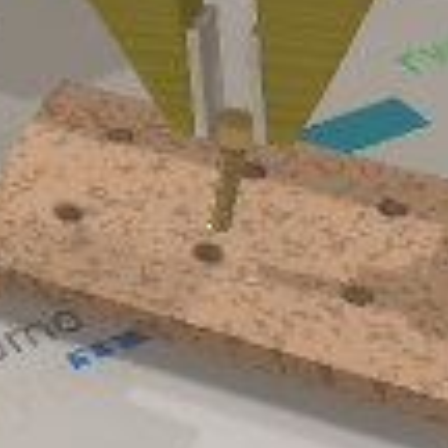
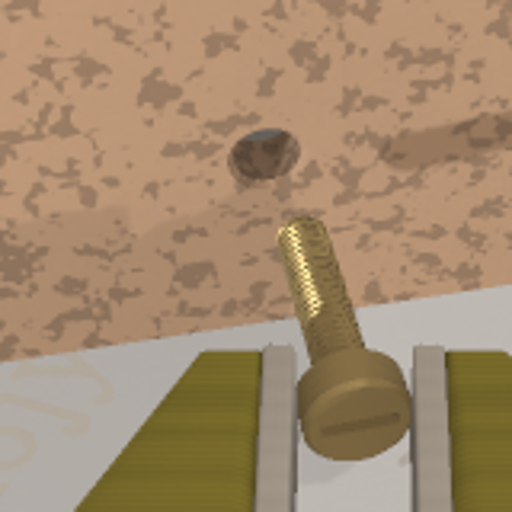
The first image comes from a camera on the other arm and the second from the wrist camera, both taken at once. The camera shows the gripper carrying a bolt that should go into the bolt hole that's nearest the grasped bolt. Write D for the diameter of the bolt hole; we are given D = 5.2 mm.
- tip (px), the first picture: (219, 225)
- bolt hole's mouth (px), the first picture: (210, 251)
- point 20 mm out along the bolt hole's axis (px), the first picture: (220, 153)
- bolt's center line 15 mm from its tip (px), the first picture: (233, 147)
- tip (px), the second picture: (301, 236)
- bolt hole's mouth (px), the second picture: (268, 159)
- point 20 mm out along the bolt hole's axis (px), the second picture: (309, 352)
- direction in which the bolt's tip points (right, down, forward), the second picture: [-0.21, -0.67, 0.72]
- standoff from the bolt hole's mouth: 7.0 mm
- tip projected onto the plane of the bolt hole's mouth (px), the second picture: (287, 172)
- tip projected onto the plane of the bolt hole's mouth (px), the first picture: (215, 259)

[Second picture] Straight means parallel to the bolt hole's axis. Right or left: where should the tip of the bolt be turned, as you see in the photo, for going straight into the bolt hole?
right

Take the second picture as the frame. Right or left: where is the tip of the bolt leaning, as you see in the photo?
left

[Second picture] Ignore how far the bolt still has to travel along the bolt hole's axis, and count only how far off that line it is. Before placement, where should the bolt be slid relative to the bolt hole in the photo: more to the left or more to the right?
It should be slid more to the left.

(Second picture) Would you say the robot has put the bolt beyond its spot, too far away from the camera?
Yes

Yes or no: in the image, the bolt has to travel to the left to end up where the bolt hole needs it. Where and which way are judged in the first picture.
Yes
